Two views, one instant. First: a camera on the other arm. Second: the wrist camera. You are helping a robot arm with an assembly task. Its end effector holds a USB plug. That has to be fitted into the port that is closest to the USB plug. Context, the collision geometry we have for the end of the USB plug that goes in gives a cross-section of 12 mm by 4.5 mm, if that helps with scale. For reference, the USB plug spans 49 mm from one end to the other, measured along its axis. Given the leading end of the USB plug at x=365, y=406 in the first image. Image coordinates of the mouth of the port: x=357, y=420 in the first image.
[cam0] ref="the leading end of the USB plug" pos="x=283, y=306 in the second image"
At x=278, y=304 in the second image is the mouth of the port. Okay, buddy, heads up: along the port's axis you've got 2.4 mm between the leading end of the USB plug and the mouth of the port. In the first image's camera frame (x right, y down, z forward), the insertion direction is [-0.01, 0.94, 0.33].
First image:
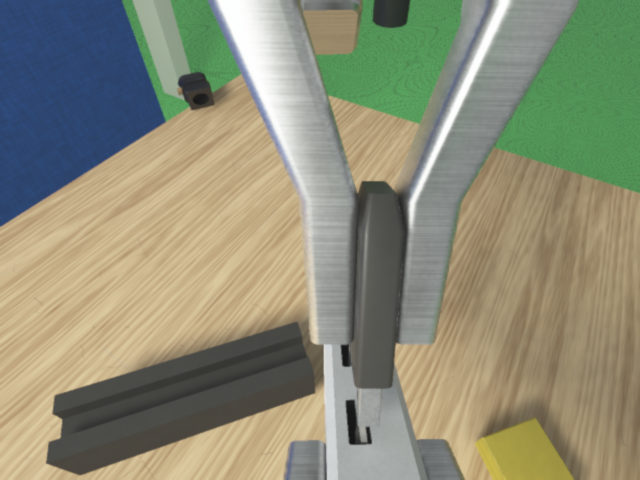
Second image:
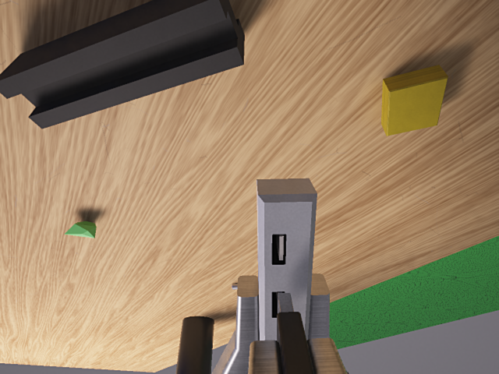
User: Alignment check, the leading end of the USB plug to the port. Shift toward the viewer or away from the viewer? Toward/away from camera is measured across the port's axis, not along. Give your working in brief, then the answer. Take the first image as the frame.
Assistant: The first image: leading end at x=365, y=406, port at x=357, y=420
The second image: leading end at x=283, y=306, port at x=278, y=304
Let g be the gap along the axis, d the offset away from the first image's camera, and s the offset to the right in the first image
s ≈ 1.5 mm
In the first image it looks 3.1 mm out along the axis: 0.7 g + 0.72 d - 0.01 s = 3.1
In the second image it looks 0.6 mm out along the axis: 0.7 g - 0.7 d + 0.18 s = 0.6
Solving: g = 2.4 mm, d = 2.0 mm
Answer: toward
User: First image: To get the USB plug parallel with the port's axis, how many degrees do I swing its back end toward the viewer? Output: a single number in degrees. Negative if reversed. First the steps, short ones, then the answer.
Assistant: Leading end at x=365, y=406
30 mm back along its center line: x=372, y=283
If it were straight, that would be at x=371, y=285
The difference has a component of 2.0 px away from the viewer
At about 2.32 px/mm, that's 2.0 / 2.32 = 0.9 mm
Its back end leans asin(0.9 / 30) = 2° that way, so its leading end points toward the viewer
Answer: 2
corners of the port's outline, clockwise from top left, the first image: x=345, y=399, x=365, y=399, x=372, y=444, x=348, y=444
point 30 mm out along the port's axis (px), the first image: x=363, y=300
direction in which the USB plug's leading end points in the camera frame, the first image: [-0.02, 0.95, 0.31]
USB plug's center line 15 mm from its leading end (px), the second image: x=289, y=341
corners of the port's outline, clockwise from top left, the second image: x=271, y=291, x=285, y=291, x=284, y=317, x=271, y=317
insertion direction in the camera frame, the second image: [-0.02, -0.36, 0.93]
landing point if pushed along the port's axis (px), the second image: x=282, y=301
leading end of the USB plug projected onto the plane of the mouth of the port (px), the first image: x=364, y=414
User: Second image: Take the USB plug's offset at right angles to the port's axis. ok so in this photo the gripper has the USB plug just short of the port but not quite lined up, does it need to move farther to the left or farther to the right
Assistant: farther to the left
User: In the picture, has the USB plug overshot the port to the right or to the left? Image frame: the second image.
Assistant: It has overshot to the right.
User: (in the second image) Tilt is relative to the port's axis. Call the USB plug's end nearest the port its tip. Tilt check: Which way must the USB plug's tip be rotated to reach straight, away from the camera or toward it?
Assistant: The tip must be rotated 2° toward the camera.
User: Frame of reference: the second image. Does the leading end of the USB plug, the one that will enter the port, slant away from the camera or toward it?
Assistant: away
